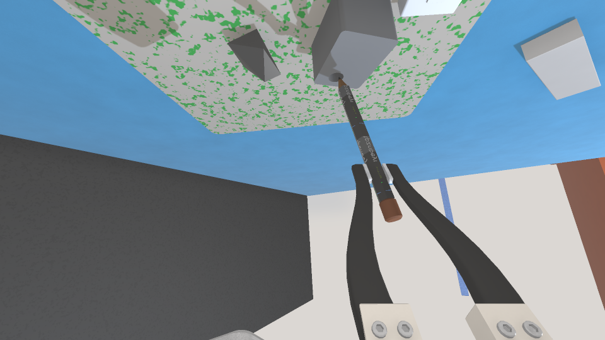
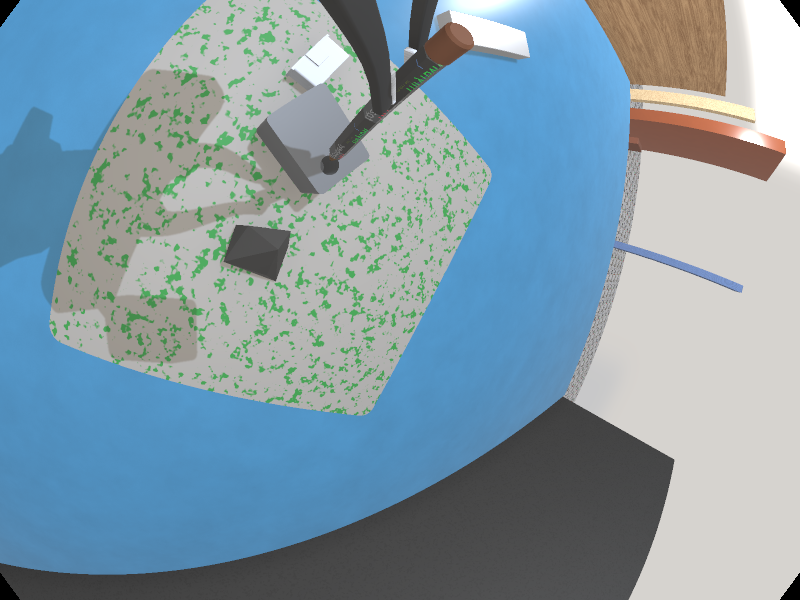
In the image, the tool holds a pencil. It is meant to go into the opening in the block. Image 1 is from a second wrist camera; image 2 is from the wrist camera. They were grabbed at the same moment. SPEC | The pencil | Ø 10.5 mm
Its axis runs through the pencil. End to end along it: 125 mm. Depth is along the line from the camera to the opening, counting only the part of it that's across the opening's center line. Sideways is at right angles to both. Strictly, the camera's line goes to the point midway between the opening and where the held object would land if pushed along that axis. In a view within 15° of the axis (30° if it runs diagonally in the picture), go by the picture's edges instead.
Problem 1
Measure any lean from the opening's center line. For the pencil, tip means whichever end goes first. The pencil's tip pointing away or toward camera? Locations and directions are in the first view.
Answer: away
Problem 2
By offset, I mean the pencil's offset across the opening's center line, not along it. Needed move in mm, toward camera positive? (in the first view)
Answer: -1.8 mm
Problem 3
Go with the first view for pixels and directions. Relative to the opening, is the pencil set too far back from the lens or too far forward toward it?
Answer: Too far forward toward the lens, 1.8 mm.
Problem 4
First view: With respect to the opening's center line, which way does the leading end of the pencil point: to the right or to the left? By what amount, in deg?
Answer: Left, 11 degrees
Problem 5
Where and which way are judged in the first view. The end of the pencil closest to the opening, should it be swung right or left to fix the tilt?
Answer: It should be swung right.
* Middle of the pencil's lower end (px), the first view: x=338, y=77
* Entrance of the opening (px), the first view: x=336, y=77
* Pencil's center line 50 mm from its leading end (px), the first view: x=356, y=123
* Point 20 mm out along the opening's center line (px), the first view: x=338, y=98
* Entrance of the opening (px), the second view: x=329, y=165
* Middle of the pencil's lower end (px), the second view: x=330, y=160
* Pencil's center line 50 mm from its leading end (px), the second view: x=360, y=127
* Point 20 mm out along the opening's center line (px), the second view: x=343, y=163
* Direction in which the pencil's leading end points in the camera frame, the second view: [-0.48, -0.09, 0.87]
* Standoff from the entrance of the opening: 1.7 mm
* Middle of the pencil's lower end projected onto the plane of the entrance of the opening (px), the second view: x=329, y=160
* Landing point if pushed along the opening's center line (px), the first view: x=338, y=75
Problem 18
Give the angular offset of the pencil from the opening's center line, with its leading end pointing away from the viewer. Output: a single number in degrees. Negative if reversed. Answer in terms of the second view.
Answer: 4
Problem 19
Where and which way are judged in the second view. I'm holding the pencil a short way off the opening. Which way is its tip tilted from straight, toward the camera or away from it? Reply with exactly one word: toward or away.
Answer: away
